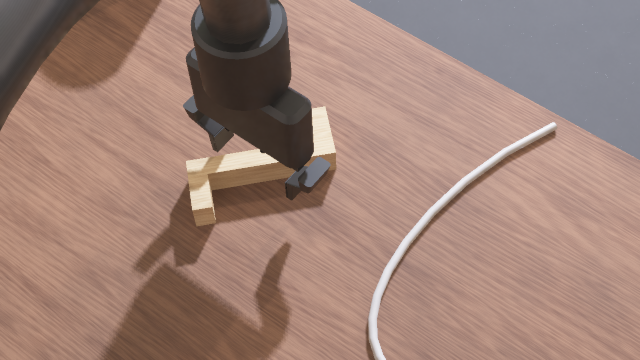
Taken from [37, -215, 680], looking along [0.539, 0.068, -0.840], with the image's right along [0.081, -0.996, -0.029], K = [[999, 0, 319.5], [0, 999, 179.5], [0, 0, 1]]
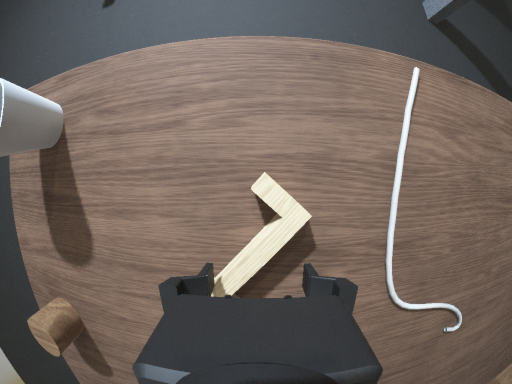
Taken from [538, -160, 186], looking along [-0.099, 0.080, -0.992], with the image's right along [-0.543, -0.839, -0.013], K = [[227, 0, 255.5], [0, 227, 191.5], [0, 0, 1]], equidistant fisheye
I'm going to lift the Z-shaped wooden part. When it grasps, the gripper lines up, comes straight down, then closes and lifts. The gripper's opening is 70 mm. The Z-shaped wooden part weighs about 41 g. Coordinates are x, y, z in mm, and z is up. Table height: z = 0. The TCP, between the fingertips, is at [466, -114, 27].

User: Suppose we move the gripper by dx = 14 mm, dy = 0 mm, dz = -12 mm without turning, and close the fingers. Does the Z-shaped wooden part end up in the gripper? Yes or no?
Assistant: Yes
